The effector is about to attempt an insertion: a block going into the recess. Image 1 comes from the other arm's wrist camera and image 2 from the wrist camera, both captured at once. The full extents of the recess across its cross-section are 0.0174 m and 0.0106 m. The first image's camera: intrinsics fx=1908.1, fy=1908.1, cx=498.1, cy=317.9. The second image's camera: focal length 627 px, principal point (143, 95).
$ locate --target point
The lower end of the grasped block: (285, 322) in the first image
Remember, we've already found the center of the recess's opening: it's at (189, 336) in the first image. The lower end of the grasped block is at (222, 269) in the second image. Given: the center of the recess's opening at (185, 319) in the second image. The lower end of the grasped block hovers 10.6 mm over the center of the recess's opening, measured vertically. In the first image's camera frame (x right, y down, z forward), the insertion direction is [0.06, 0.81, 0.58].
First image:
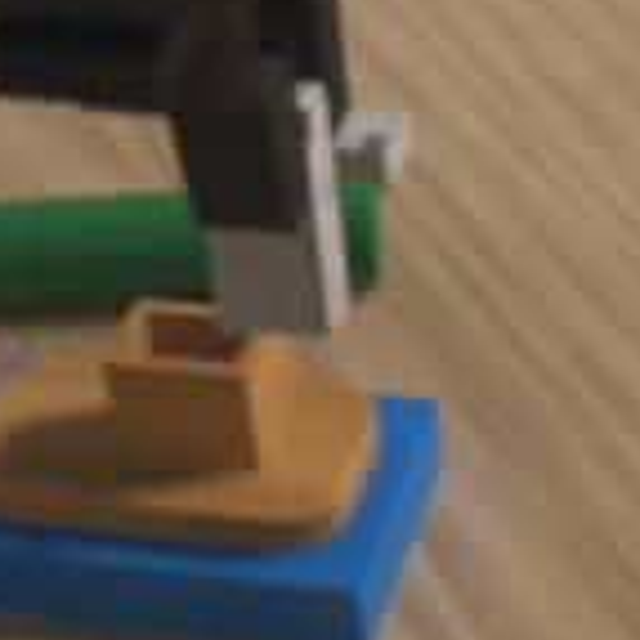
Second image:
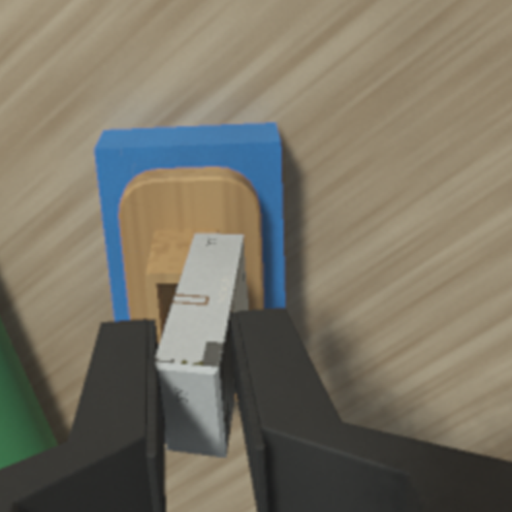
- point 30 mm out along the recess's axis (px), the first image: (153, 153)
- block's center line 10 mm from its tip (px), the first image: (276, 254)
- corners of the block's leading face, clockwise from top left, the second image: (199, 234), (240, 236), (245, 303), (205, 300)
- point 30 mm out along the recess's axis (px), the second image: (175, 439)
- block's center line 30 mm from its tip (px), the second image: (193, 399)
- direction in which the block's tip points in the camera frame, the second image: [0.25, -0.34, 0.91]
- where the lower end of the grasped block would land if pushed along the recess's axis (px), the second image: (222, 238)
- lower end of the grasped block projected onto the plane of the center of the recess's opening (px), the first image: (295, 385)

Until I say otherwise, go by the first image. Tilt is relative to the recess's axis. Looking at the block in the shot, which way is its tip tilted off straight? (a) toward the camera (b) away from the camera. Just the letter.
a

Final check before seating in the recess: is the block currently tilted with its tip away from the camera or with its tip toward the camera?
It is tilted with its tip 7.9° toward the camera.

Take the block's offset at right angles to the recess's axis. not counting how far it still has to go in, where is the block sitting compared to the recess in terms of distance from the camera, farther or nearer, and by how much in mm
nearer, 15.6 mm

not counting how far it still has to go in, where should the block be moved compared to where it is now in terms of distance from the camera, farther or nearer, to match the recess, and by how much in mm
farther, 15.6 mm

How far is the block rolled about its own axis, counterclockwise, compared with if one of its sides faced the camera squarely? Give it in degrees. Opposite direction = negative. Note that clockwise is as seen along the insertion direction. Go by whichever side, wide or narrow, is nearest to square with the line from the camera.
-21.8

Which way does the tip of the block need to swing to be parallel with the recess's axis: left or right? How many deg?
right, 1.5°

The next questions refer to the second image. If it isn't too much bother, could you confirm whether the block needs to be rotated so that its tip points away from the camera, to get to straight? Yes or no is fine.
Yes

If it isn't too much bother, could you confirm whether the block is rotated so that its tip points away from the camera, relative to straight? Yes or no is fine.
No

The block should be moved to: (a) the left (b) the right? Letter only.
a
